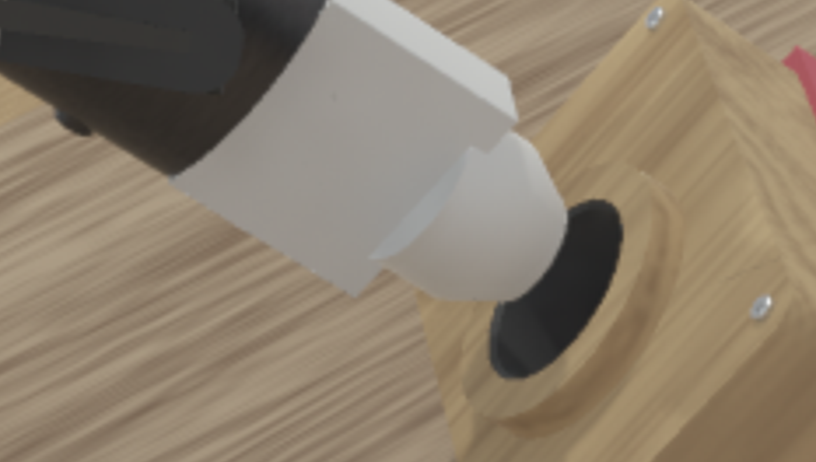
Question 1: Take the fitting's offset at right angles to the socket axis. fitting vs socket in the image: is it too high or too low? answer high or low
high
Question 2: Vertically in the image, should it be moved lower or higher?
Lower
